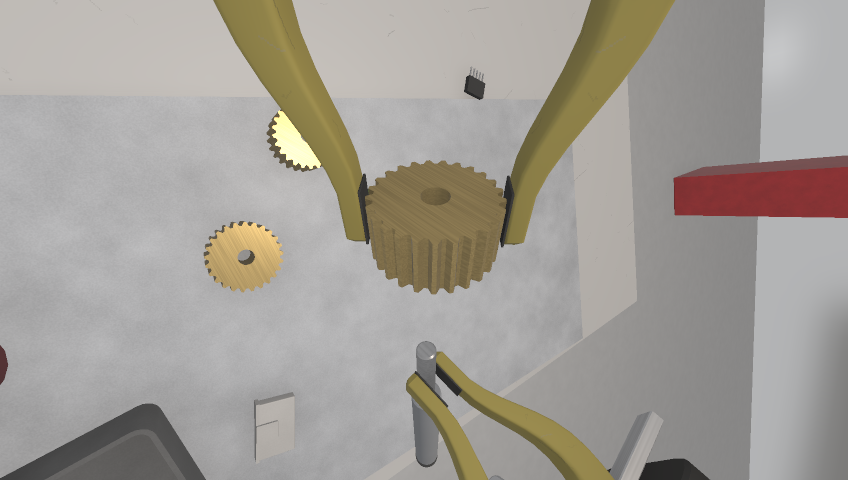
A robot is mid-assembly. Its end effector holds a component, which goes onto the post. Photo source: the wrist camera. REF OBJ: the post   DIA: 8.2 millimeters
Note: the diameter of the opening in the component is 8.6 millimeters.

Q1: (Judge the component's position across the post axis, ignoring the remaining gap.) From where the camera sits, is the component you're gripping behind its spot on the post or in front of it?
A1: Behind

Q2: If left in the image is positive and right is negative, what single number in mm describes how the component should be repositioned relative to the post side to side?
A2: +2 mm

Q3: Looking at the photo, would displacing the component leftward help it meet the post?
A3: Yes
